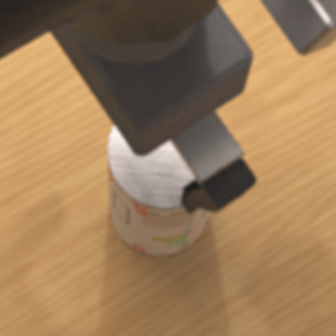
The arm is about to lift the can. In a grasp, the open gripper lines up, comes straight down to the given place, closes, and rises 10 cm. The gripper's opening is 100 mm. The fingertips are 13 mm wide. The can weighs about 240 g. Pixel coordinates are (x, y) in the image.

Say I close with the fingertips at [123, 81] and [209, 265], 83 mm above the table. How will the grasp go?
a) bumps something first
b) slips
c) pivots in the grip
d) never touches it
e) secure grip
e
